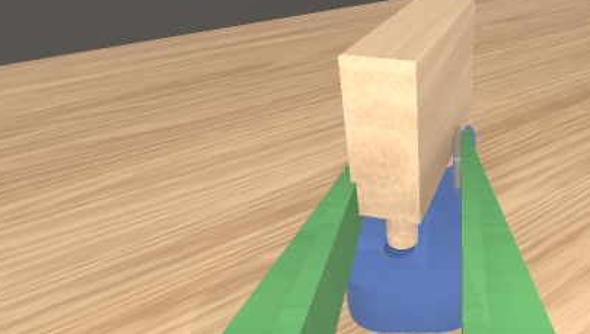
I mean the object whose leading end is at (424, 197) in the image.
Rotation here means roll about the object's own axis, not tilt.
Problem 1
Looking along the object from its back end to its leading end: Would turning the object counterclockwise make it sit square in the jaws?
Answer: yes
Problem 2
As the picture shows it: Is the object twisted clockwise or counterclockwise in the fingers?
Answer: clockwise
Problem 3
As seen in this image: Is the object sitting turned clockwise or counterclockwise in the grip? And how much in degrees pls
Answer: 13° clockwise
